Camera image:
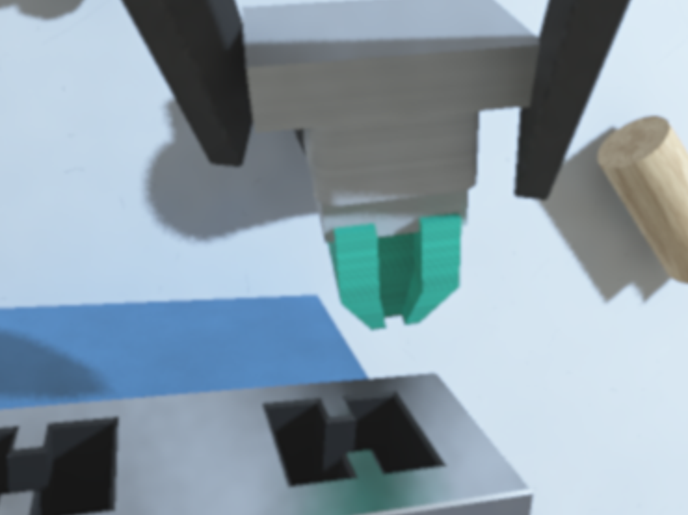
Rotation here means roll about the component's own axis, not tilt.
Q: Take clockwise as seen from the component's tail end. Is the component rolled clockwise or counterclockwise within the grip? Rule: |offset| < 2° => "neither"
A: Counterclockwise

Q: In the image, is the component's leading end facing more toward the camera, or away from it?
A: Away

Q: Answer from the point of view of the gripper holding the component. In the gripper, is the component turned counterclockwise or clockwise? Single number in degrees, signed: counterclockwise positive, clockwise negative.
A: 18

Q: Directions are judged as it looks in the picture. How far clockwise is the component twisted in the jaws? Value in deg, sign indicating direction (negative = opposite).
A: -18
